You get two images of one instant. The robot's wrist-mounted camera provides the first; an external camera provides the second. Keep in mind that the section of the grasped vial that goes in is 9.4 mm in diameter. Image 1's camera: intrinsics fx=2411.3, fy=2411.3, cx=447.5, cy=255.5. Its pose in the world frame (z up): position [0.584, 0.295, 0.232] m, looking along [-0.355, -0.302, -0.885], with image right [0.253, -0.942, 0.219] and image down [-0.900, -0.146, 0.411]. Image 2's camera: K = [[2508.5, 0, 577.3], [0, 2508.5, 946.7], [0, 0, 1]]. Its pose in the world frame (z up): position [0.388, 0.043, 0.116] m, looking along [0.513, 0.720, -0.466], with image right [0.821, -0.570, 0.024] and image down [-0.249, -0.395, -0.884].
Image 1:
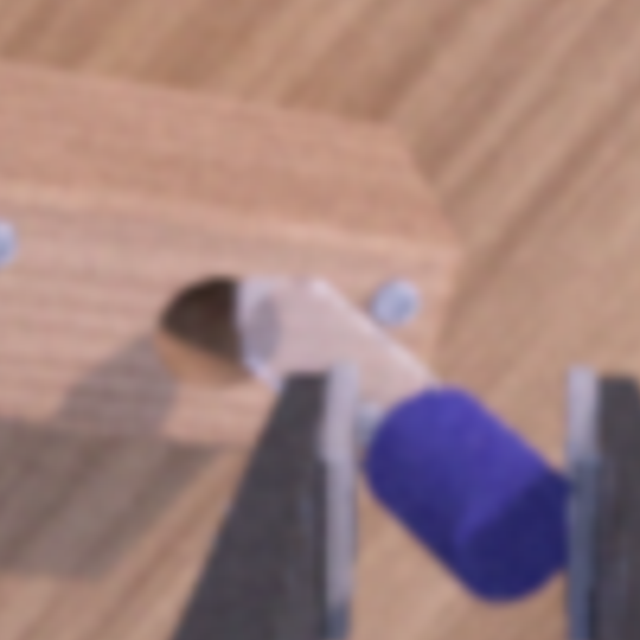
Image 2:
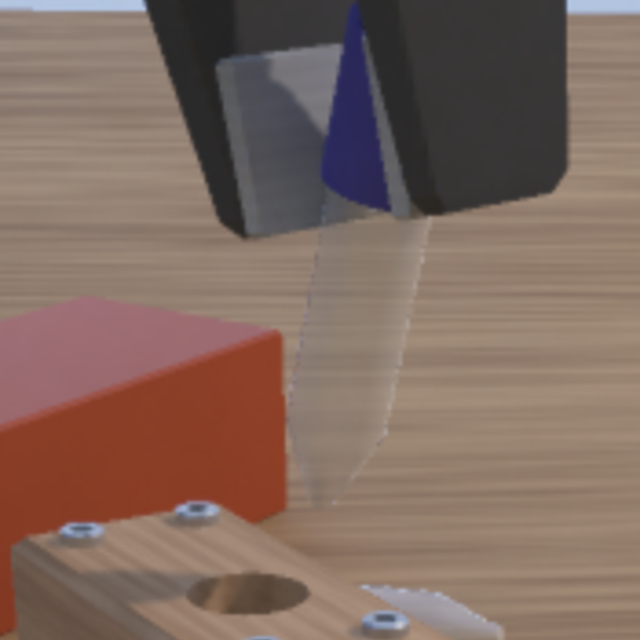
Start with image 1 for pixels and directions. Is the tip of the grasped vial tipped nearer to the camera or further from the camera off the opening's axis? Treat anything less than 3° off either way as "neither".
nearer

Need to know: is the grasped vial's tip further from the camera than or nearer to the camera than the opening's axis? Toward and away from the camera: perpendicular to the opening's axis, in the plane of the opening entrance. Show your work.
Image 1: tip at (250, 290), opening at (218, 333)
Image 2: tip at (320, 503), opening at (247, 593)
Let g be the gap along the axis, d the offset away from image 1's camera, and s the offset to the right in image 1
s ≈ 4.0 mm
In image 1 it looks -2.8 mm out along the axis: 0.46 g + 0.89 d - 0.02 s = -2.8
In image 2 it looks 8.4 mm out along the axis: 0.94 g - 0.28 d - 0.19 s = 8.4
Solving: g = 7.7 mm, d = -7.0 mm
So: nearer

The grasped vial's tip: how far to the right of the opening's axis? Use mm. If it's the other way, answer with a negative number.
4.0

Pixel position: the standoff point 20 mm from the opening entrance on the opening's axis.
(250, 436)

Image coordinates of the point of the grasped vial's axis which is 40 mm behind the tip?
(474, 495)

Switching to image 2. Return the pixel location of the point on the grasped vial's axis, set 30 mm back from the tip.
(378, 210)

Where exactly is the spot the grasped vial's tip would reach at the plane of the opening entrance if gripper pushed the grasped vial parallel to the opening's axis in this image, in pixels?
(322, 579)

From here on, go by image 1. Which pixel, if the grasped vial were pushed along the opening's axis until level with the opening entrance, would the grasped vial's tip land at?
(238, 255)

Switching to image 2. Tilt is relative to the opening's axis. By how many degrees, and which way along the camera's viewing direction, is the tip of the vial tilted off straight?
12° away from the camera

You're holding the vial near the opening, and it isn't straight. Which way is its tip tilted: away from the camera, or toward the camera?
away

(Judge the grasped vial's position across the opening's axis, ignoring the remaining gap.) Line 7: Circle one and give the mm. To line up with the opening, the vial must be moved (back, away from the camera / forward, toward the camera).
Forward, toward the camera, 3.7 mm
